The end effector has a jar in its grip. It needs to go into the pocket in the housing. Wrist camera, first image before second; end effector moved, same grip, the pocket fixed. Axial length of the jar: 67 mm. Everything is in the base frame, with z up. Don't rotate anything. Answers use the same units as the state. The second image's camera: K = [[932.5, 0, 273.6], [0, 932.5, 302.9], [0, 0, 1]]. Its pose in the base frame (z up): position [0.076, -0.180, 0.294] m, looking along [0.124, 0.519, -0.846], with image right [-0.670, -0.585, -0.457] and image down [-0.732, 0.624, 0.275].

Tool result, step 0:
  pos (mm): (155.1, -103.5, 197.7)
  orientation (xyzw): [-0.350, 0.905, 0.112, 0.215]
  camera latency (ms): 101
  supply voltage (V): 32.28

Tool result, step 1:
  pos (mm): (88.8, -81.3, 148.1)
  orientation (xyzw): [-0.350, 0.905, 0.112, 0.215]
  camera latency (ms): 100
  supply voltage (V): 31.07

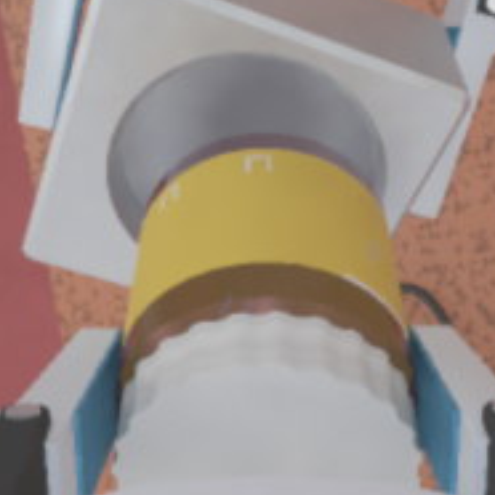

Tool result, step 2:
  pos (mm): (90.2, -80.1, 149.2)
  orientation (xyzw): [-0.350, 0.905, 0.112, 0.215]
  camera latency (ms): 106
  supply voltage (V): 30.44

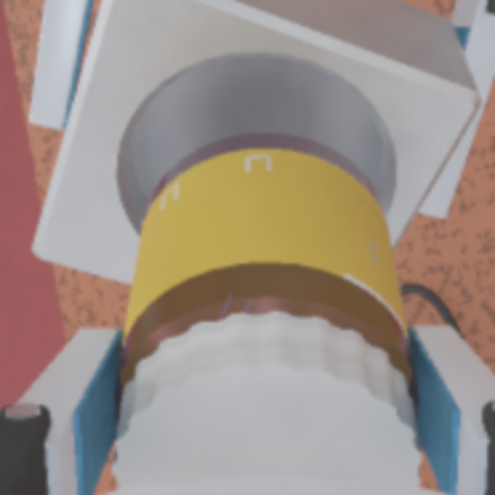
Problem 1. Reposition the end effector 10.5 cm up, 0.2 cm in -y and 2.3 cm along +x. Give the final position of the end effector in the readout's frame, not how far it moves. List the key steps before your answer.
Now at (90.2, -80.1, 149.2)
Move by (23.0, -2.0, 105.0)
x: 90.2 + 23.0 = 113.2
y: -80.1 - 2.0 = -82.1
z: 149.2 + 105.0 = 254.2
=> (113.2, -82.1, 254.2)

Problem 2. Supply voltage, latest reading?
30.44 V
